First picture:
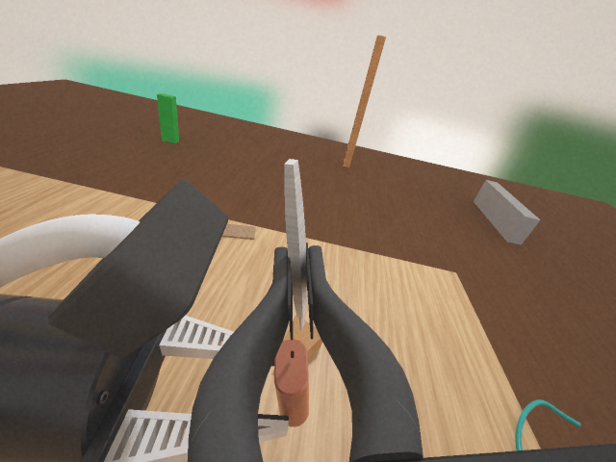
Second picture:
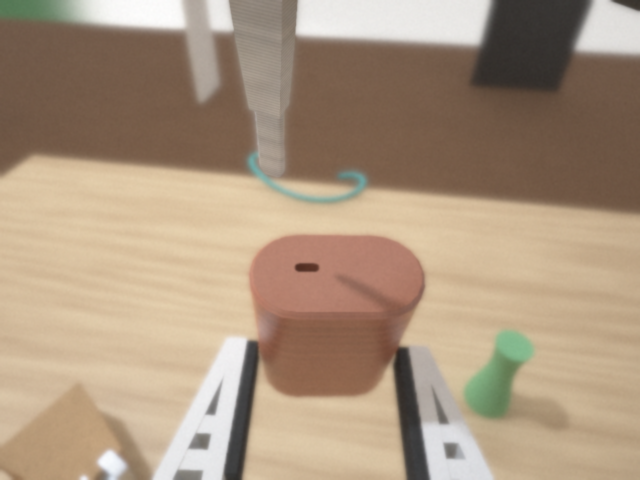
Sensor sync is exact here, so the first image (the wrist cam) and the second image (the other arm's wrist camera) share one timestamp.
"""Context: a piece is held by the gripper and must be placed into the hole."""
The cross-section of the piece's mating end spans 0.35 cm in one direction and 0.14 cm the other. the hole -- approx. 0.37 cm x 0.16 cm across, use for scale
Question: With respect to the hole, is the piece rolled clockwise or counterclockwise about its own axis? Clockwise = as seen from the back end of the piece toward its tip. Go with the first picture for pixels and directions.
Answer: clockwise
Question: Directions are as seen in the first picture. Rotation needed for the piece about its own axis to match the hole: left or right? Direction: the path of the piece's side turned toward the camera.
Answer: right
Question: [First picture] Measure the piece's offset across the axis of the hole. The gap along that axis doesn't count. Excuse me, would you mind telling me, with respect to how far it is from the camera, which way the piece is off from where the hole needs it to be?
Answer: Too far from the camera
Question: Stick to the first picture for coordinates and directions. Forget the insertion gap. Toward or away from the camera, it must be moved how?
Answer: Toward the camera
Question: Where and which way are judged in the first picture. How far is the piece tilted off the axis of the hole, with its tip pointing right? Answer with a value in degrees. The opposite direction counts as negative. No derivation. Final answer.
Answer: 1
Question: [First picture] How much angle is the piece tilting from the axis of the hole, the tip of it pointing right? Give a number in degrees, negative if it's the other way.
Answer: 1
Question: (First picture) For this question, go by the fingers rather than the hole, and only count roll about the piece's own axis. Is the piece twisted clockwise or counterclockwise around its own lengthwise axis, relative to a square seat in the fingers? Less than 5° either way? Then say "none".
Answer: clockwise
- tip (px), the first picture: (302, 327)
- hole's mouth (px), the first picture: (292, 354)
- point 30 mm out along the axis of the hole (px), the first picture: (289, 314)
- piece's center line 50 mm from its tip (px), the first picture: (296, 241)
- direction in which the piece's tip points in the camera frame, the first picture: [0.03, 0.80, 0.60]
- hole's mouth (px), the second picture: (307, 267)
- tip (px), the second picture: (272, 173)
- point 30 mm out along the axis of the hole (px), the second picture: (315, 77)
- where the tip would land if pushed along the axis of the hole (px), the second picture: (276, 240)
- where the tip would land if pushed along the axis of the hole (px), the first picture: (302, 344)
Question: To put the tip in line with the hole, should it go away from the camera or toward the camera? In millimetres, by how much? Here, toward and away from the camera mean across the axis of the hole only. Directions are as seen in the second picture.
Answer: toward, 5.2 mm
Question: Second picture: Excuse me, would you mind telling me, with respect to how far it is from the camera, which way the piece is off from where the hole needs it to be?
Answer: Too far from the camera
